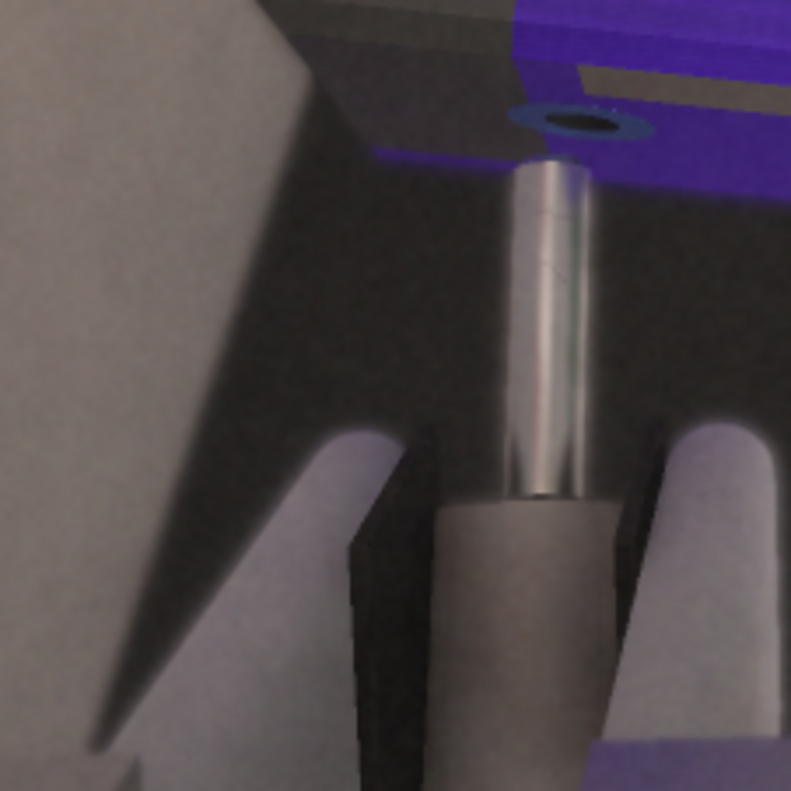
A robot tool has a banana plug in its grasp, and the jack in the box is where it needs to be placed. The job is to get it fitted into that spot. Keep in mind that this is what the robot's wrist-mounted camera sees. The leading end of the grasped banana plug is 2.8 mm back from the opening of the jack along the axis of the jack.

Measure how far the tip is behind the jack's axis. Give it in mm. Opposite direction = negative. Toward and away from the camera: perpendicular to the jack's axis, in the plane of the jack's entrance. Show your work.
Tip at (552, 160), jack at (581, 121)
Gap along the axis ≈ 2.8 mm
Pushed straight in, it lands at (560, 108)
Its miss has a component of 10.6 px toward the viewer
Scale that way ≈ 4.01 px/mm
Offset = 10.6 / 4.01 = 2.6 mm
Answer: -2.6
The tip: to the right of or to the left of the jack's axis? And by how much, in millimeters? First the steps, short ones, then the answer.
Tip at (552, 160), jack at (581, 121)
Gap along the axis ≈ 2.8 mm
Pushed straight in, it lands at (560, 108)
Its miss has a component of 23.0 px to the left
Scale that way ≈ 18.69 px/mm
Offset = 23.0 / 18.69 = 1.2 mm
Answer: left, 1.2 mm
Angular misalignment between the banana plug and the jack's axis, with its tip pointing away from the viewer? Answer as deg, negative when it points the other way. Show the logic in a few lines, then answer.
If it were straight, the banana plug would be seen about 79° from end-on
It's seen about 75° from end-on
Its back end leans 79 - 75 = 4° toward the viewer, so its tip points away from the viewer
Answer: 4
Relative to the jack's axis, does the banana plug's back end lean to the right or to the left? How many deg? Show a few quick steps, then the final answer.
Tip at (552, 160)
20 mm back along its center line: (541, 552)
If it were straight, that would be at (497, 551)
The difference has a component of 43.4 px to the right
At about 20.29 px/mm, that's 43.4 / 20.29 = 2.1 mm
Its back end leans asin(2.1 / 20) = 6° that way, so its tip points to the left
Answer: right, 6 degrees
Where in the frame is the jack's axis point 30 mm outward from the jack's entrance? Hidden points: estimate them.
(502, 702)
